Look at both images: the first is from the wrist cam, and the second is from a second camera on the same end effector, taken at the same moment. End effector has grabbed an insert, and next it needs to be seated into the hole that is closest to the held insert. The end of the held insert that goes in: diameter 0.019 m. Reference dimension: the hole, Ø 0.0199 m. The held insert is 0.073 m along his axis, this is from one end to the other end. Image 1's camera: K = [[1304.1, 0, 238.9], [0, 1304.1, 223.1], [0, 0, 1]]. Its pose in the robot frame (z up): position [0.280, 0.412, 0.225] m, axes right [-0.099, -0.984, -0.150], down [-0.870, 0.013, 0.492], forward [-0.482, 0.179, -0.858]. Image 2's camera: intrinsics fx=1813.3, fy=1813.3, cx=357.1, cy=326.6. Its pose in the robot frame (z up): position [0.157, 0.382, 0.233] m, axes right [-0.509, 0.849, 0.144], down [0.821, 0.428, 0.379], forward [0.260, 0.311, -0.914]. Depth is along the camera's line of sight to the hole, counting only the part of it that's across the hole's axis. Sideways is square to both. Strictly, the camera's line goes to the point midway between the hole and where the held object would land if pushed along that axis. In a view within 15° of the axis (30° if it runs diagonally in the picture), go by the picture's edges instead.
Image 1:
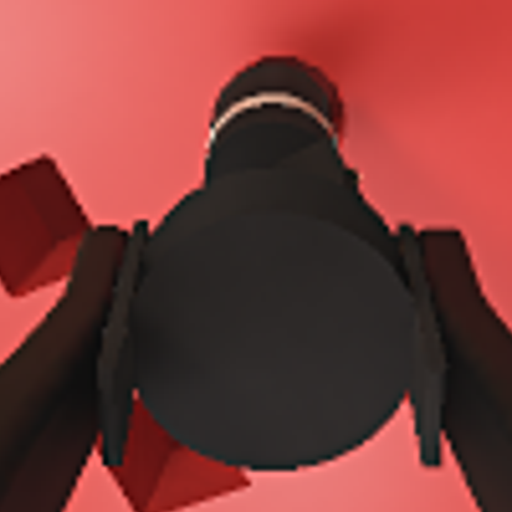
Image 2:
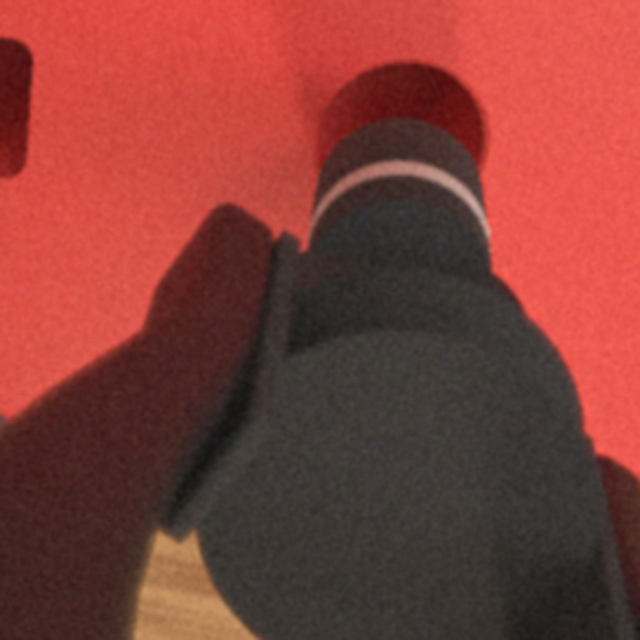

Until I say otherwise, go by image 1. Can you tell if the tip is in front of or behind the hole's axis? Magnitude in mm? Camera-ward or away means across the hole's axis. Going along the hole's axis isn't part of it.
In front, 3 mm

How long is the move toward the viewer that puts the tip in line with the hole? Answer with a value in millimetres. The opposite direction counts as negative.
-3

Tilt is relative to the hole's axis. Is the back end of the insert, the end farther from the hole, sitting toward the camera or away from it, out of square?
Toward the camera

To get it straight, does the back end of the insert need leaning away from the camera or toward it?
Away from the camera

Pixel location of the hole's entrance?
(282, 117)

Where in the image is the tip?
(272, 120)

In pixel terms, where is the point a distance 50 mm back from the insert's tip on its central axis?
(272, 255)

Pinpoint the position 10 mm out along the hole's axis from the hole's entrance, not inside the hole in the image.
(271, 138)

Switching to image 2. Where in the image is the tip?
(399, 197)

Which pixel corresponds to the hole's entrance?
(401, 144)

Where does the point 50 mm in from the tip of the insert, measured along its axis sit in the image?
(397, 386)

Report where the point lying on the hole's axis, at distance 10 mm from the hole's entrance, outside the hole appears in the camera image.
(414, 179)

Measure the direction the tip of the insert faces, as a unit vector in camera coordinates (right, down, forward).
[0.02, -0.40, 0.92]

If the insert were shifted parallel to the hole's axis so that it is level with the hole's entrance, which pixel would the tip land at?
(387, 163)

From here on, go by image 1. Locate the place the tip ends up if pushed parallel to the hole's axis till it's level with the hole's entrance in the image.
(283, 101)

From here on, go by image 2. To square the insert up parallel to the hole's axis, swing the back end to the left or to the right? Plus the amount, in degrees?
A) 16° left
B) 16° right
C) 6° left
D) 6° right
D

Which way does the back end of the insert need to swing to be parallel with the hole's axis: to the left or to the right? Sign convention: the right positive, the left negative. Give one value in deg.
6

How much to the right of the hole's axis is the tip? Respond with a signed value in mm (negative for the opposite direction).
-2

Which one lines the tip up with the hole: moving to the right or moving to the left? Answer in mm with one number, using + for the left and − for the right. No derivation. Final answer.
-2
